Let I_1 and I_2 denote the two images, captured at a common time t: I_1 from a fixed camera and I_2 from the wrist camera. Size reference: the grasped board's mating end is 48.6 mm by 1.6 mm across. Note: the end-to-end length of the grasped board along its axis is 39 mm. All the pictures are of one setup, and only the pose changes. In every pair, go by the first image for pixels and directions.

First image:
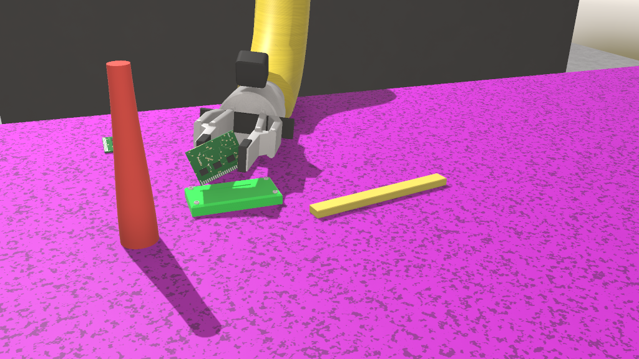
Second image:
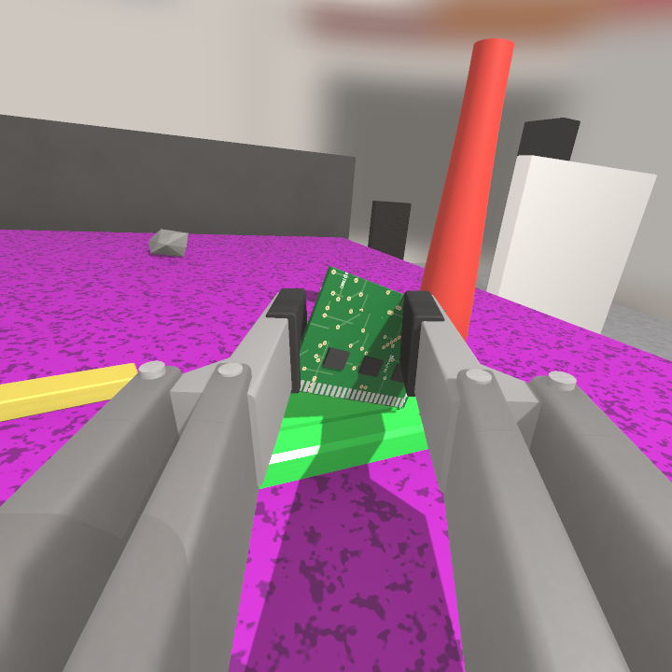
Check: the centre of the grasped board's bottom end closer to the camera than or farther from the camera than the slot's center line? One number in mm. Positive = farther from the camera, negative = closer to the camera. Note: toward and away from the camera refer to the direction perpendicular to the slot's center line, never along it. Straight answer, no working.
6
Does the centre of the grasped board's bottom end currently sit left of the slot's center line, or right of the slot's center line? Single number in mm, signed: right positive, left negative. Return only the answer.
-1
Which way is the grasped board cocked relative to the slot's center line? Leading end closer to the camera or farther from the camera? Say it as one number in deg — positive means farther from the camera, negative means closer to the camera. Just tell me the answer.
7
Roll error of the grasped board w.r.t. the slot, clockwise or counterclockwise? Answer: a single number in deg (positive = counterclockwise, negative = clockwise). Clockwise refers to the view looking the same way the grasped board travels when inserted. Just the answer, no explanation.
3
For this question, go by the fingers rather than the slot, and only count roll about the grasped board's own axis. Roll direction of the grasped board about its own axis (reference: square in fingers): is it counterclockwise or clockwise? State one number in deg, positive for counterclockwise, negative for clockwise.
32
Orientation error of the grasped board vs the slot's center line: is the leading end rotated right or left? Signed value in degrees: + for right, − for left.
19
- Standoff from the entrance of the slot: 11 mm

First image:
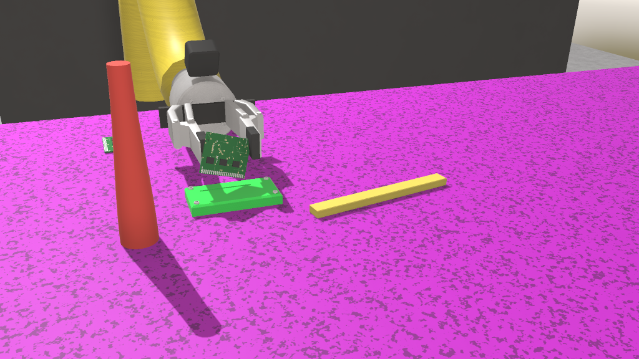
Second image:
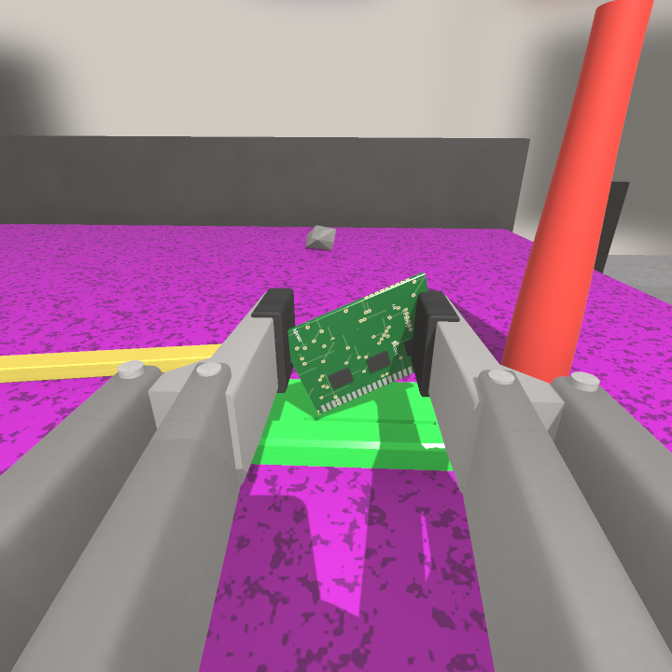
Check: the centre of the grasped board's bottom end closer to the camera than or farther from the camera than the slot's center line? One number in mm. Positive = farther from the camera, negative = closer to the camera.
-3
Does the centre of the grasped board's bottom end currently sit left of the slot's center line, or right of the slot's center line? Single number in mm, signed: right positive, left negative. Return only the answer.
-3
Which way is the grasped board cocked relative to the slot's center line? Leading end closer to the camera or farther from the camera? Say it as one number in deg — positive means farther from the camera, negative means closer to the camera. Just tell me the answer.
-19
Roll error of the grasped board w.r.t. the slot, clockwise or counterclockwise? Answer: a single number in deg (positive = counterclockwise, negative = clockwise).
17
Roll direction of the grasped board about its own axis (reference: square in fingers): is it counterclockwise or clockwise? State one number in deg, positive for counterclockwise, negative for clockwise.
19
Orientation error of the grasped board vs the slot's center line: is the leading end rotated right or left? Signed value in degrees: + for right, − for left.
-13
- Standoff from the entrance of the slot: 14 mm

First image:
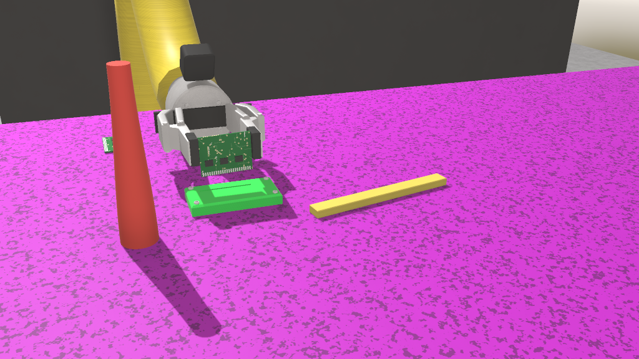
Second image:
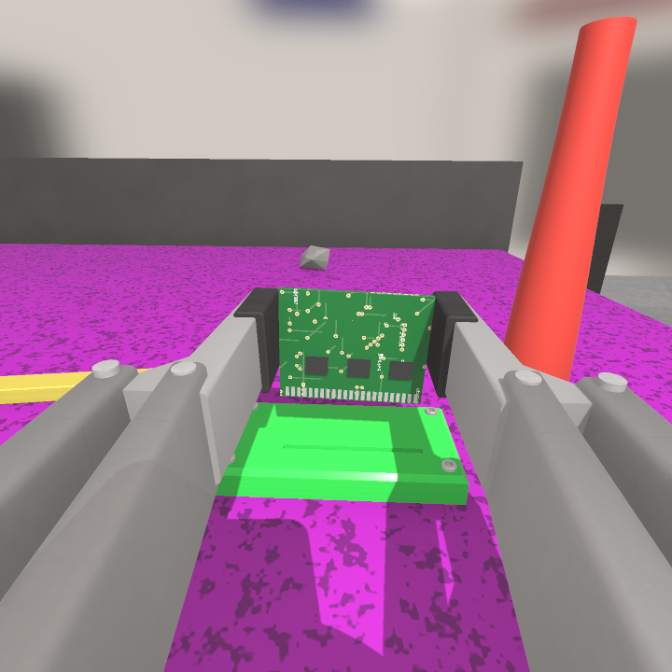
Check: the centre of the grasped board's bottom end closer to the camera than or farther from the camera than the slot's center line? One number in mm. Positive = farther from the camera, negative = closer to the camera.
-4
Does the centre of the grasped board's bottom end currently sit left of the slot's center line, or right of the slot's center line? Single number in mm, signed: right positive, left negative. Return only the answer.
2
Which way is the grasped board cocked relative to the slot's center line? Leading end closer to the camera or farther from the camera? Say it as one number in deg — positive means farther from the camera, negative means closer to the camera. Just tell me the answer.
0
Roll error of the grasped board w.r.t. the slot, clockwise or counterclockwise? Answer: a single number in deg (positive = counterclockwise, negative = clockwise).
0
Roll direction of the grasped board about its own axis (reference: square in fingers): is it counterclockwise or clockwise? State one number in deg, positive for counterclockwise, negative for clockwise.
0
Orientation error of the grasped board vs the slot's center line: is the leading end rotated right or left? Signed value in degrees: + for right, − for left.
2
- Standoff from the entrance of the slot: 17 mm

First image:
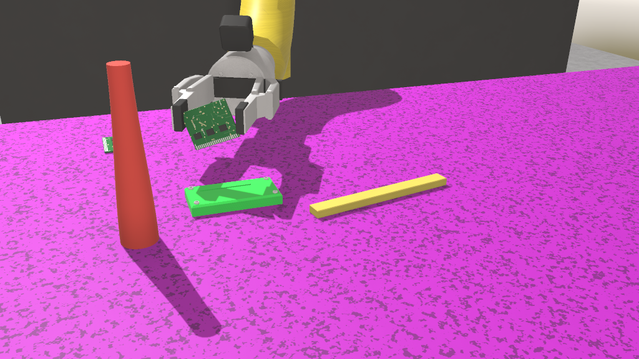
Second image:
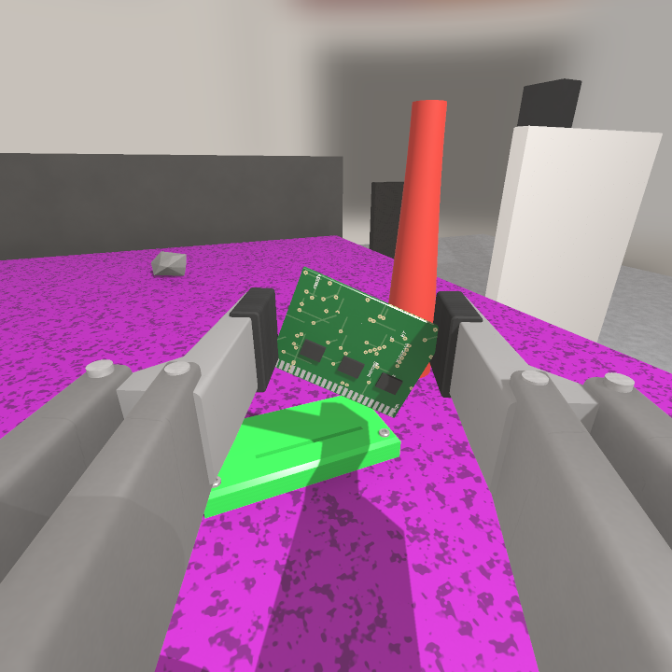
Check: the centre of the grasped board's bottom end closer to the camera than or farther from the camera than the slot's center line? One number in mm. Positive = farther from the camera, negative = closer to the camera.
20
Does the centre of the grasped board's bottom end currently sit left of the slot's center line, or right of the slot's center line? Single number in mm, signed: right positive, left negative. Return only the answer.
-5
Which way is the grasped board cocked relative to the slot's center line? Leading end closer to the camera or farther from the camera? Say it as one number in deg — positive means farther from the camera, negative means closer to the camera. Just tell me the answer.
-11
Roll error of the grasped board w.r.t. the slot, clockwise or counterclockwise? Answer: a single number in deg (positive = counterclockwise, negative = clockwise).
-32
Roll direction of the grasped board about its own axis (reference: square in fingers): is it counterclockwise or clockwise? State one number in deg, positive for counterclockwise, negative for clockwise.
-7
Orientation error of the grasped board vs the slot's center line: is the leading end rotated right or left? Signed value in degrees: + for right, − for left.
19
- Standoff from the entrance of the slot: 38 mm

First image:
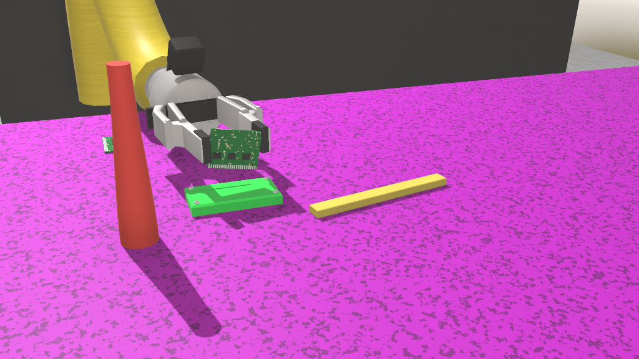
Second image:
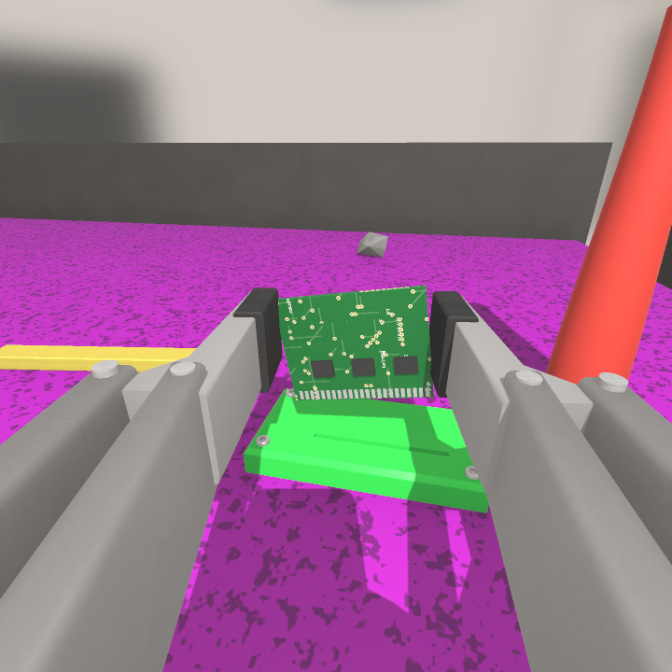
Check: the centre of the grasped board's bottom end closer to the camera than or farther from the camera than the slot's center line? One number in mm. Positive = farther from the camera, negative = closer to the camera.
1
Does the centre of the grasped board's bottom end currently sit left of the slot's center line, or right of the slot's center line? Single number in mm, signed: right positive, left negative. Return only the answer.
7
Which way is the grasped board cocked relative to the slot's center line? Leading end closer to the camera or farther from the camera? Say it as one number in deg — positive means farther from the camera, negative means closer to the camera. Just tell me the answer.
-2
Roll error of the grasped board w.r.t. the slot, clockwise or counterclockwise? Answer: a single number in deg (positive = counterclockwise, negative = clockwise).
1
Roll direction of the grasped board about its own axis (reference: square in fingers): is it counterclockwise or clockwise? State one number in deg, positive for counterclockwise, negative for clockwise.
-9
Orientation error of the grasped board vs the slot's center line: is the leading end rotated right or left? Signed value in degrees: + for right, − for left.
-9
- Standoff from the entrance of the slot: 19 mm

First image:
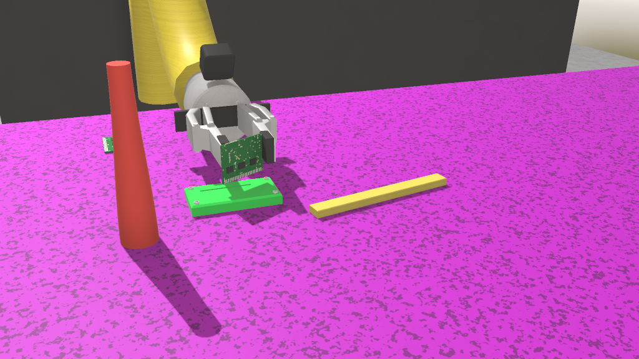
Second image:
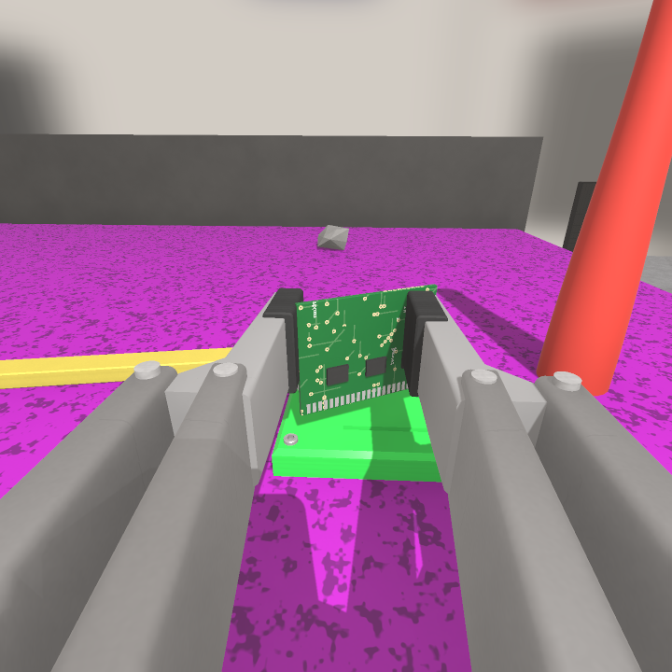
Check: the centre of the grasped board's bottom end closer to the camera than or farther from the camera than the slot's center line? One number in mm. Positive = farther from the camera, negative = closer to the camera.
0
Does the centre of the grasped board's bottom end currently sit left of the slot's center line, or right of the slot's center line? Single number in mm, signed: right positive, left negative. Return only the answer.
17
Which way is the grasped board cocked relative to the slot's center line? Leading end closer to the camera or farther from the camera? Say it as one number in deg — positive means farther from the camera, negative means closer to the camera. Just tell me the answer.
0
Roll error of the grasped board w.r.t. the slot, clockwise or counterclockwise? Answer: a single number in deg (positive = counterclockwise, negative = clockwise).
26
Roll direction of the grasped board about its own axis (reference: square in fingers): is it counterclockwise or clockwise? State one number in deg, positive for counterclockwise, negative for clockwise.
26
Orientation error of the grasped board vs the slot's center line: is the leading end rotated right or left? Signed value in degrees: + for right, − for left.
0
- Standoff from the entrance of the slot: 10 mm
